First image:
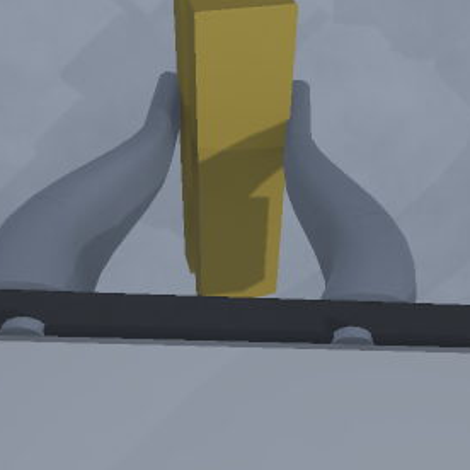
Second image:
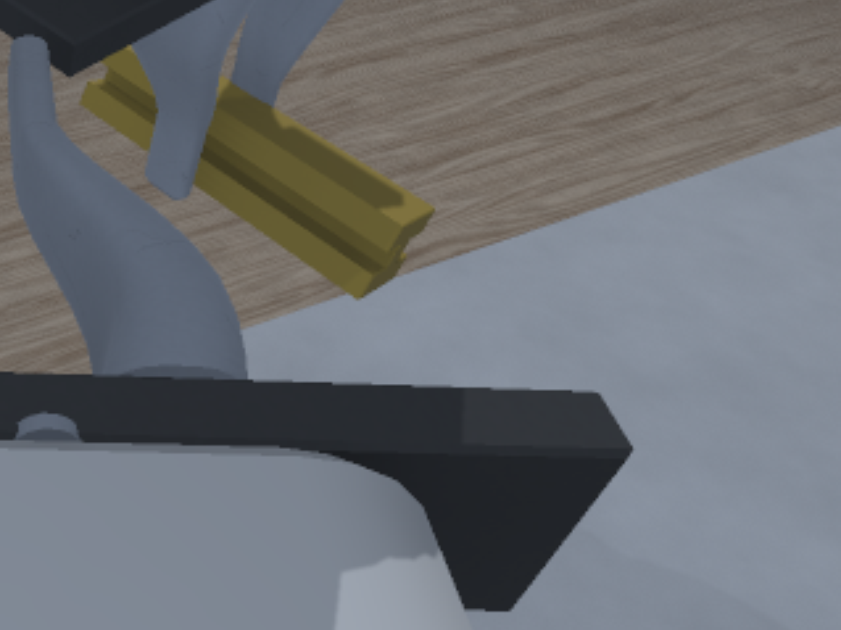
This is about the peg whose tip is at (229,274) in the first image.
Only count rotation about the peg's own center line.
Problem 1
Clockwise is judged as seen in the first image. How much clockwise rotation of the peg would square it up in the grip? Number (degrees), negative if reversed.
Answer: +20
